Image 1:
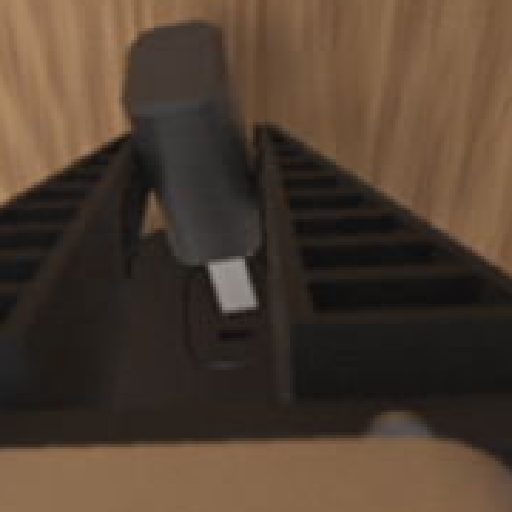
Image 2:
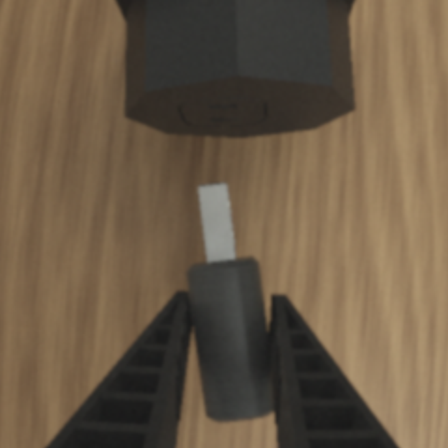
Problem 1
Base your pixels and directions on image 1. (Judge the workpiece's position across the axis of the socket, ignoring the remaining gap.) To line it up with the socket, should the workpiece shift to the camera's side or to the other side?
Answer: the other side

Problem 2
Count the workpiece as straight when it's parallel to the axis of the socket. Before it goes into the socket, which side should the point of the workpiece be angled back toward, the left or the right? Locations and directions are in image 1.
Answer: It should be angled back toward the left.

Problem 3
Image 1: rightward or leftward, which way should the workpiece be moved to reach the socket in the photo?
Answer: leftward

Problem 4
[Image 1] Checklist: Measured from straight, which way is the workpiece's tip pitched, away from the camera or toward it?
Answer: The tip is pitched 5° toward the camera.

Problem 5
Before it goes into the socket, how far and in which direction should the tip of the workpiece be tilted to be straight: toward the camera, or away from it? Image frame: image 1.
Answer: 5° away from the camera

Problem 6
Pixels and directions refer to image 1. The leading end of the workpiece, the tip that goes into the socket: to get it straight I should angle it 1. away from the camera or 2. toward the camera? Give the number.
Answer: 1
